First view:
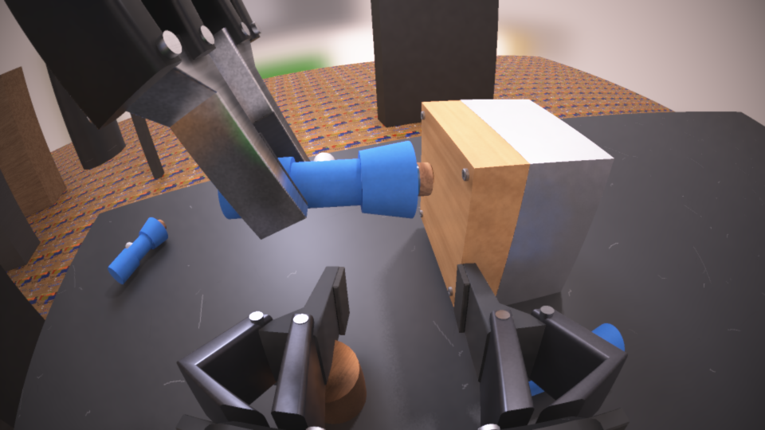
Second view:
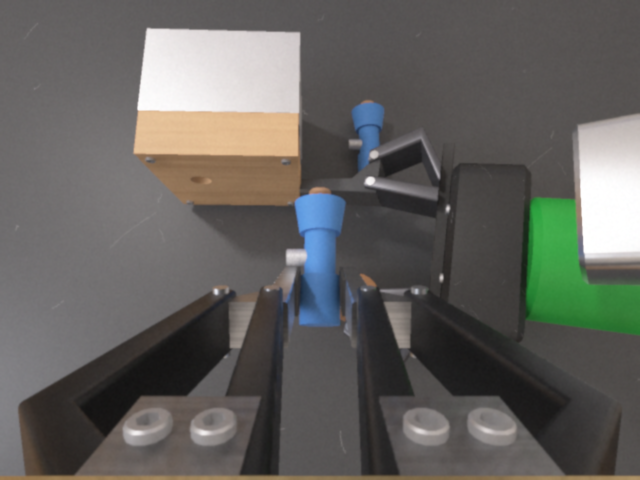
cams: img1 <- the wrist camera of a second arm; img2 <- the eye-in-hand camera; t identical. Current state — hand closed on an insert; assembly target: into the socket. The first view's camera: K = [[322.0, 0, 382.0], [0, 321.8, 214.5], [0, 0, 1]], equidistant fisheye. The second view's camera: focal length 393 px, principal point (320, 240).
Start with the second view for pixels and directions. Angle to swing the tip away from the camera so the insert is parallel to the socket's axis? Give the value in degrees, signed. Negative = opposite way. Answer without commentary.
-4
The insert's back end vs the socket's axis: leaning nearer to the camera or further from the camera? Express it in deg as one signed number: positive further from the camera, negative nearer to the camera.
-4
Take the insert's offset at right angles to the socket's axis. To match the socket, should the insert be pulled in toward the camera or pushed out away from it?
Pushed out
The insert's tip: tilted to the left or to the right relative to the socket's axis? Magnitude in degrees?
1° right
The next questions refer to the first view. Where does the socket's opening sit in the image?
(431, 175)
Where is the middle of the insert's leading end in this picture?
(428, 179)
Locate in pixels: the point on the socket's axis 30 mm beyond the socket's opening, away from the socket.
(372, 181)
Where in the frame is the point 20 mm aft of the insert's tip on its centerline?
(357, 182)
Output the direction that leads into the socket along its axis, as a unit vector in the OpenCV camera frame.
[0.99, -0.12, 0.07]
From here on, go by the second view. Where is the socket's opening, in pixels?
(201, 180)
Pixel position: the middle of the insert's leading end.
(320, 191)
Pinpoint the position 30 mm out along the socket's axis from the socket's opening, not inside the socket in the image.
(197, 236)
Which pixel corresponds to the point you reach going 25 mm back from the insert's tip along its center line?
(320, 247)
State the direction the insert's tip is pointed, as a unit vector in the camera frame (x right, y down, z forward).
[0.00, -0.96, 0.29]
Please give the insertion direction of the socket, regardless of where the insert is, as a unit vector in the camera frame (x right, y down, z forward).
[0.00, -0.98, 0.22]
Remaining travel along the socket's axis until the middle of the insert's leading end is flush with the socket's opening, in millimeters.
18.0 mm
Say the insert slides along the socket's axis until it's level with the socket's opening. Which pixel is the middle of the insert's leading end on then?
(320, 152)
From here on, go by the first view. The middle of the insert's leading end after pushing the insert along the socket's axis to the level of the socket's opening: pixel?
(487, 173)
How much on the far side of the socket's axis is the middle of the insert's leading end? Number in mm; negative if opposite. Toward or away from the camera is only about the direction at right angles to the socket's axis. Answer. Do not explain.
-70.9
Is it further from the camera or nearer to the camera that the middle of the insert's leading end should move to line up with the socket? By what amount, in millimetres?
70.9 mm further
